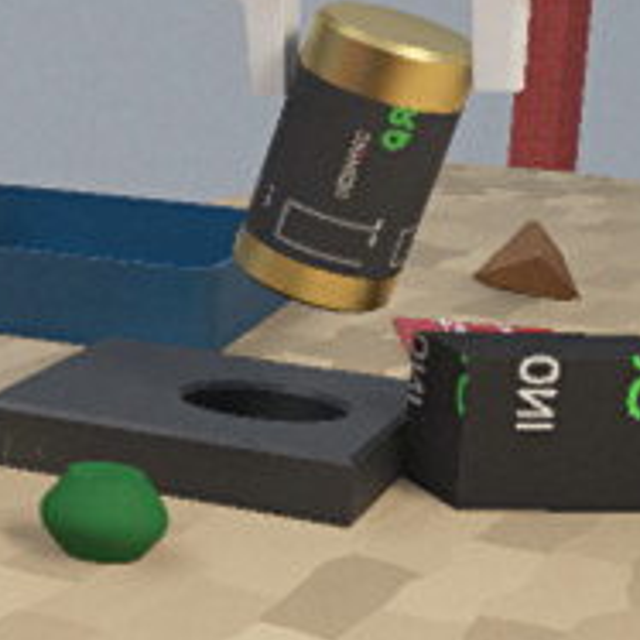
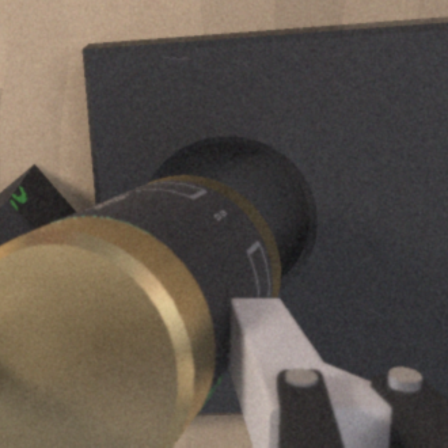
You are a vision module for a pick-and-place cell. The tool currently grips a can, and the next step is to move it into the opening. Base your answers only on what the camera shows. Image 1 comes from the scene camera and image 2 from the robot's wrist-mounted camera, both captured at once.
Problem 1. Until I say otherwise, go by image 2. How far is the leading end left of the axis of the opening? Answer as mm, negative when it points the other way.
+10.2

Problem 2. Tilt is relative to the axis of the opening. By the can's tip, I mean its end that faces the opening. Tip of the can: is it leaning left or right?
Right.

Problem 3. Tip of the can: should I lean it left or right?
Left.

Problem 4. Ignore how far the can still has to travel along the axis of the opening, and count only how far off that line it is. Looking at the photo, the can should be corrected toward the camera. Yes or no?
No

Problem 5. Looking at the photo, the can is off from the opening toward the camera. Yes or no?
Yes

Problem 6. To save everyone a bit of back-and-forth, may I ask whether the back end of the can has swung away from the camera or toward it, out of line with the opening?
Toward

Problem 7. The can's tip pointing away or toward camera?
away

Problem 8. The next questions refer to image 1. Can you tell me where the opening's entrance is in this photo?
(263, 400)

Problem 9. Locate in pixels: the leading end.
(308, 280)

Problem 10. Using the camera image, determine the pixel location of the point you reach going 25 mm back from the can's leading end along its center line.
(337, 201)

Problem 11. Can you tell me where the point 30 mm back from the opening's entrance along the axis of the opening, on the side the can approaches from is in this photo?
(271, 298)

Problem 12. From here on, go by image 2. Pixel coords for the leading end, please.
(191, 264)

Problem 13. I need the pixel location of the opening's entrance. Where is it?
(227, 222)

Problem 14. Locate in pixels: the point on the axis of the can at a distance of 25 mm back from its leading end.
(159, 289)

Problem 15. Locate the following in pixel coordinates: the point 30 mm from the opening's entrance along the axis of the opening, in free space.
(232, 257)

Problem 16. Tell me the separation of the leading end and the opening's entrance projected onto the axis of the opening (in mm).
36.8

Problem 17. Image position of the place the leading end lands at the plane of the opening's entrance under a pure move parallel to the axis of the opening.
(190, 221)

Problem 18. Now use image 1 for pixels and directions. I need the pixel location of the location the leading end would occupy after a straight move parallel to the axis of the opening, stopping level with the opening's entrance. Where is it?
(298, 406)

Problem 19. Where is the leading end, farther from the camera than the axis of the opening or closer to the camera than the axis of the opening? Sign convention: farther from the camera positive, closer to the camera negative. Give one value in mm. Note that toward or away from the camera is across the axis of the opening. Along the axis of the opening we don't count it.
-3.3

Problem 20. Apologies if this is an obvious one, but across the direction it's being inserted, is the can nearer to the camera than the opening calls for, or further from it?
nearer
